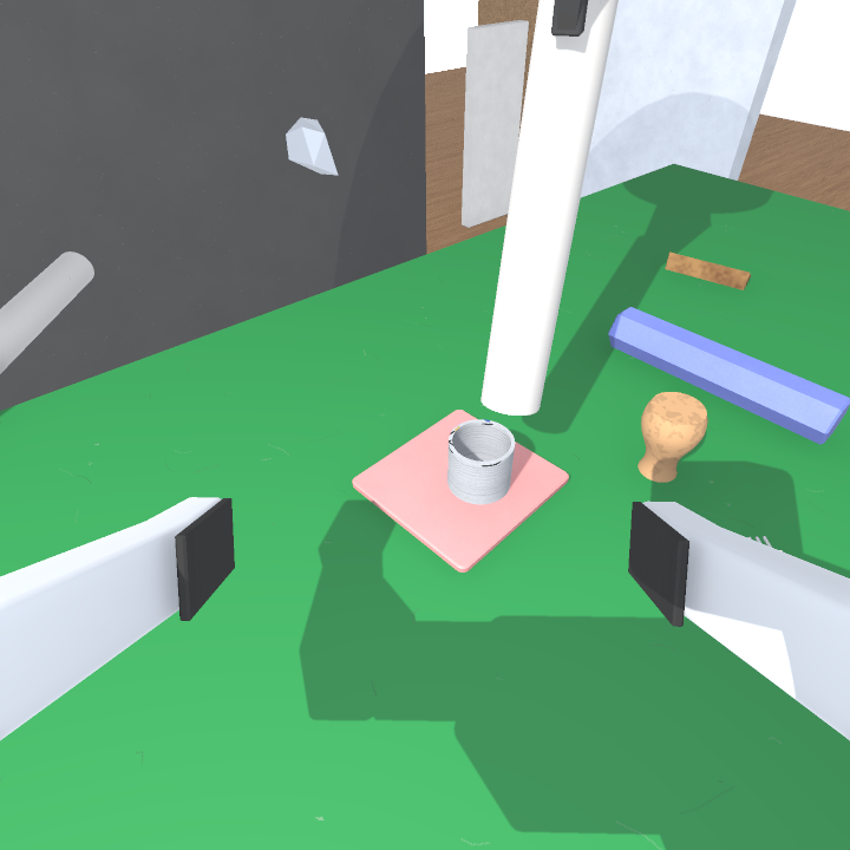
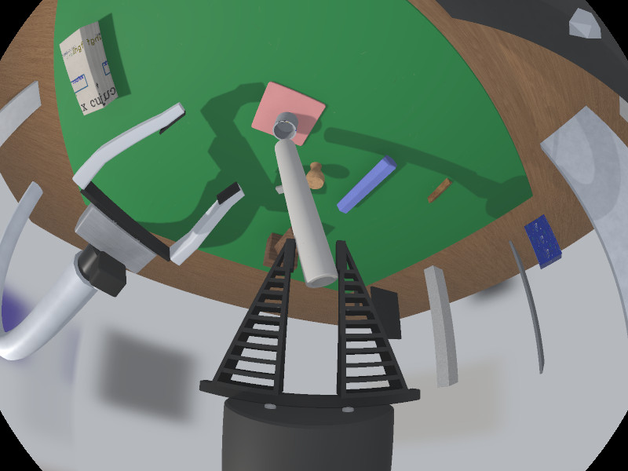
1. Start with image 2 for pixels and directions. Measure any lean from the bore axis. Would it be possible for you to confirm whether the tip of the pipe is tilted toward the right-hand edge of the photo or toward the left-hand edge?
It is tilted toward the left-hand edge.
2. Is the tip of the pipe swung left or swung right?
It's swung left.
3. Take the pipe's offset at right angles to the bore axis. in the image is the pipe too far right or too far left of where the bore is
too far right
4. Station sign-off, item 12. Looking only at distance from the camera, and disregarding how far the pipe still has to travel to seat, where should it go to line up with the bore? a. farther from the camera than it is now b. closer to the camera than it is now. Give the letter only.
b
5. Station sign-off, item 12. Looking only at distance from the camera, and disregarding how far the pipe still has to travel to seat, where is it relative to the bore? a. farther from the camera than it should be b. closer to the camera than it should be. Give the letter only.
a
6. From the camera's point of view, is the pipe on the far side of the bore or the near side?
The far side
